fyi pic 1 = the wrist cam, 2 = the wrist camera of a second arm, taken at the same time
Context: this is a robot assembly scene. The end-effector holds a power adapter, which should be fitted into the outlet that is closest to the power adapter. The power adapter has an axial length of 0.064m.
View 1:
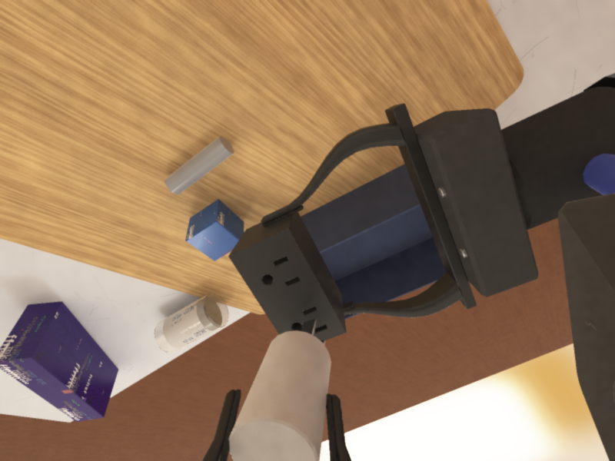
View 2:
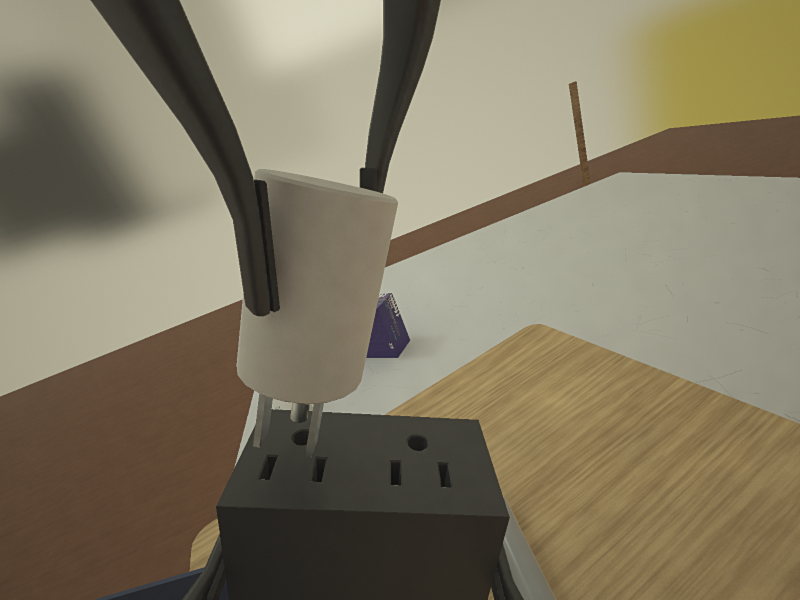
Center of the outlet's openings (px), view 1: (306,323)
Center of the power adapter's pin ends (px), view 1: (305,334)
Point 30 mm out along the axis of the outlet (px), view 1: (304,367)
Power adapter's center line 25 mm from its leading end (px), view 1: (296,368)
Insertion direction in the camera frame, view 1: [0.04, -0.35, 0.93]
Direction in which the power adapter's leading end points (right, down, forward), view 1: [0.16, -0.27, 0.95]
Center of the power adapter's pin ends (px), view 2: (292,432)
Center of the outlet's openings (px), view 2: (298,452)
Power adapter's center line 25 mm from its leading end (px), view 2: (305,347)
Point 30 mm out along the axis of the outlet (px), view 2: (296,354)
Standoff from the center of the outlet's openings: 5.8 mm
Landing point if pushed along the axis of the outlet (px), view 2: (292,449)
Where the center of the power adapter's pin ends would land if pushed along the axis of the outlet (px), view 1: (306,326)
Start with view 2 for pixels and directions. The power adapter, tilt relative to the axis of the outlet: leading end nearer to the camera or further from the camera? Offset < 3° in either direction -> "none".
none
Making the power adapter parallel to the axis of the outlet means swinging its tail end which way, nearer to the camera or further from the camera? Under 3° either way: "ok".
ok
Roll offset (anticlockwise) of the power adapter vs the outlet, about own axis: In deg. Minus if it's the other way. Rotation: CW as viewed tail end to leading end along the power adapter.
-4
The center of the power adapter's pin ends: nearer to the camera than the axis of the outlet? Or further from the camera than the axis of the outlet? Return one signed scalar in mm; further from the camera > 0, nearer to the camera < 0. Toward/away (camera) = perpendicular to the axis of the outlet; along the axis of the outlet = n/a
+1.5
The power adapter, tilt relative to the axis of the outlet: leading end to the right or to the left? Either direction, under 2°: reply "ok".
Left
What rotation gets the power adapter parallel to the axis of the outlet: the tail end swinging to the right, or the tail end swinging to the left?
Left
